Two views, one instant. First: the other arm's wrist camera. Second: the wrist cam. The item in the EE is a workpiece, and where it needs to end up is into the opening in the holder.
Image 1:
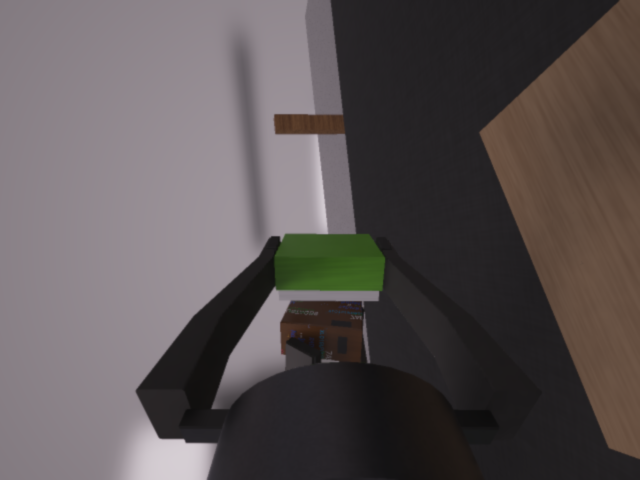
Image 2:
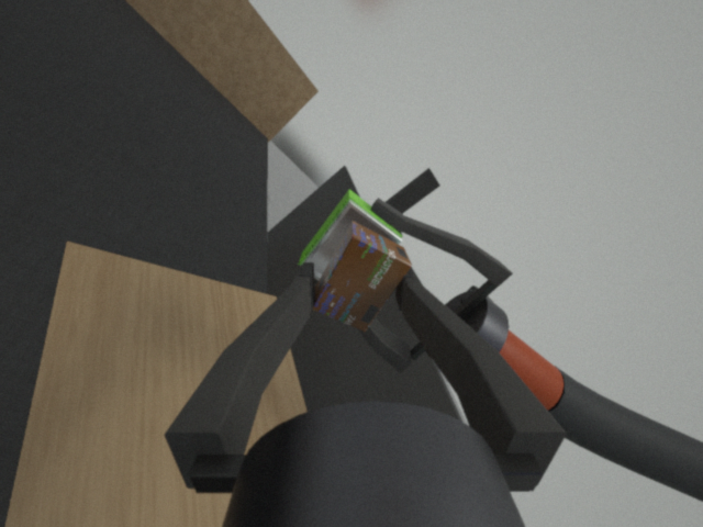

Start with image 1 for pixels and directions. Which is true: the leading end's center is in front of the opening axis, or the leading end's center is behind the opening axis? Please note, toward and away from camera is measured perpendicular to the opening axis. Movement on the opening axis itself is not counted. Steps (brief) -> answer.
Image 1: leading end at [324, 309], opening at [327, 284]
Image 2: leading end at [358, 267], opening at [349, 254]
Let g be the gap along the axis, d the offset away from image 1's camera, and s the offset to the right in image 1
s ≈ -2.2 mm
In image 1 it looks 18.7 mm out along the axis: 0.89 g - 0.46 d = 18.7
In image 2 it looks 5.6 mm across the axis (right is positive): -0.81 d - 0.59 s = 5.6
Solving: g = 18.3 mm, d = -5.3 mm
So: in front
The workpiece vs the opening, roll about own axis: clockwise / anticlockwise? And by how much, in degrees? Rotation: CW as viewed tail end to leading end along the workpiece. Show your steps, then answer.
Across its leading end, its midline runs from [288, 306] to [361, 312]
Matched to the opening, that would run from [287, 309] to [360, 309]
So it's rolled about 9° anticlockwise
So: anticlockwise, 9°
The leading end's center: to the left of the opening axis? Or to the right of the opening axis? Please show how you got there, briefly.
Leading end at [324, 309], opening at [327, 284]
Gap along the axis ≈ 18.3 mm
Pushed straight in, it lands at [324, 287]
Its miss has a component of 3.0 px to the left
Scale that way ≈ 1.36 px/mm
Offset = 3.0 / 1.36 = 2.2 mm
So: left
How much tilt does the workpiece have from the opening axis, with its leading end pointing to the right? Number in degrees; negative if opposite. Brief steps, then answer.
Leading end at [324, 309]
20 mm back along its center line: [323, 332]
If it were straight, that would be at [323, 332]
The difference has a component of 0.0 px to the right
At about 1.3 px/mm, that's 0.0 / 1.3 = 0.0 mm
Its tail end leans asin(0.0 / 20) = 0° that way
So: 0
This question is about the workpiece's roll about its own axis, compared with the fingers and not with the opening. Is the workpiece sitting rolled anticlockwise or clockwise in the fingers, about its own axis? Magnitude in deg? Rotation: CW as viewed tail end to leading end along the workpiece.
clockwise, 27°
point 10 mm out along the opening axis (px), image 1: [327, 296]
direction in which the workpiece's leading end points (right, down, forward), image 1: [0.01, -0.95, -0.30]
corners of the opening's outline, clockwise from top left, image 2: [350, 206], [397, 241], [348, 296], [304, 268]
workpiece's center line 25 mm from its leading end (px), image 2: [359, 285]
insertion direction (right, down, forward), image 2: [-0.01, -0.44, 0.90]
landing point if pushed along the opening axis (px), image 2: [357, 256]
